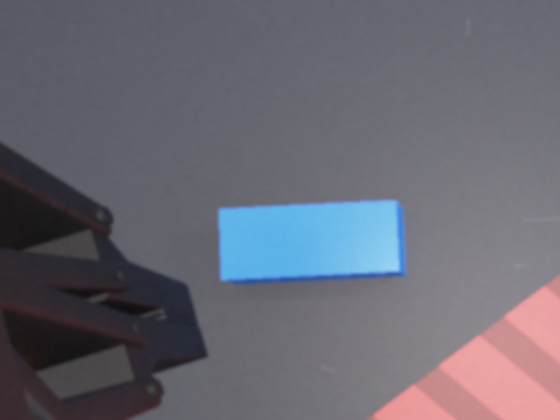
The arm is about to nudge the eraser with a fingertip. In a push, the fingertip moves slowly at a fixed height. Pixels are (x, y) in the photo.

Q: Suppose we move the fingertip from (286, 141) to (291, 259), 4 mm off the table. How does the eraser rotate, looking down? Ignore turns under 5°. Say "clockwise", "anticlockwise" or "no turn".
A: anticlockwise
